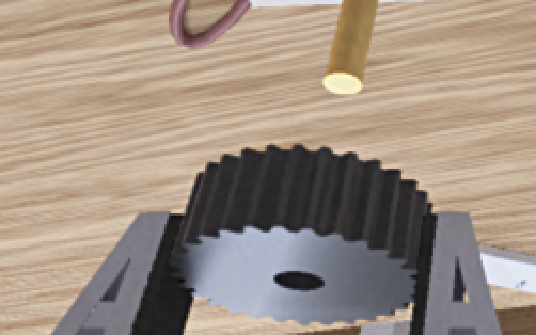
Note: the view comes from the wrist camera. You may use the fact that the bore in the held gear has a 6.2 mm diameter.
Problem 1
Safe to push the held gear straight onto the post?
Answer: Yes. It's lined up and straight, so push it straight on.
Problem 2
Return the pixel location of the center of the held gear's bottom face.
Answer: (315,202)
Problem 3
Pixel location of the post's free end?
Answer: (342,84)
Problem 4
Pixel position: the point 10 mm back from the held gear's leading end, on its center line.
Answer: (299,278)
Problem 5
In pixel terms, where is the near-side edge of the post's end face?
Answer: (344,73)
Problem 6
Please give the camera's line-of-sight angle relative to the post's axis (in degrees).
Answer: 58 degrees
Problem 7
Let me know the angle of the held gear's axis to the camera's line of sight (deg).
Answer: 65 degrees
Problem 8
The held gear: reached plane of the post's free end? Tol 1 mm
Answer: No
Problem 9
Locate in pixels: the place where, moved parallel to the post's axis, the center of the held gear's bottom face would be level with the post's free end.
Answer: (341,83)
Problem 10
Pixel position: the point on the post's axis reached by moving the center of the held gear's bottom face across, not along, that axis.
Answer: (317,203)
